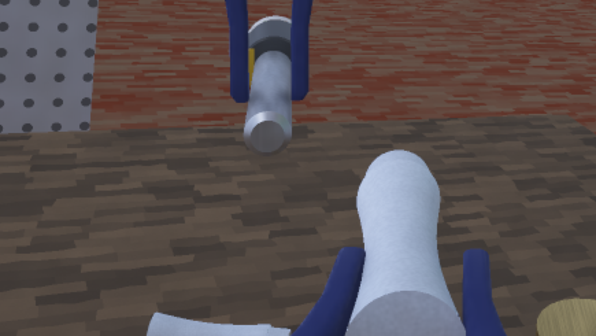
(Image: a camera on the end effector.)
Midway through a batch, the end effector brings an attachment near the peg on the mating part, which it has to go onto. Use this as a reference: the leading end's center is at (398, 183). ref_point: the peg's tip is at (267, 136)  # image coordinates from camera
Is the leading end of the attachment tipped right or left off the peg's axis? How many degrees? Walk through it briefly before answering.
Leading end at (398, 183)
50 mm back along its center line: (402, 289)
If it were straight, that would be at (437, 318)
The difference has a component of 31.5 px left
At about 6.28 px/mm, that's 31.5 / 6.28 = 5.0 mm
Its rear end leans asin(5.0 / 50) = 6° that way, so its leading end points right
Answer: right, 6 deg
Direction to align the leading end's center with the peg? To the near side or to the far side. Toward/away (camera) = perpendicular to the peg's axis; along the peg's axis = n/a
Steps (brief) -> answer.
Leading end at (398, 183), peg at (267, 136)
Gap along the axis ≈ 11.1 mm
Pushed straight on, it lands at (392, 162)
Its miss has a component of 45.1 px to the far side
Scale that way ≈ 4.11 px/mm
Offset = 45.1 / 4.11 = 11.0 mm
Answer: near side
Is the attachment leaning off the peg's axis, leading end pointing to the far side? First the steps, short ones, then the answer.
If it were straight, the attachment would be seen about 26° from end-on
It's seen about 19° from end-on
Its rear end leans 26 - 19 = 7° to the near side, so its leading end points to the far side
Answer: yes
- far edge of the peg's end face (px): (269, 152)
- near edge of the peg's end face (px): (265, 120)
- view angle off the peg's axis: 22 deg
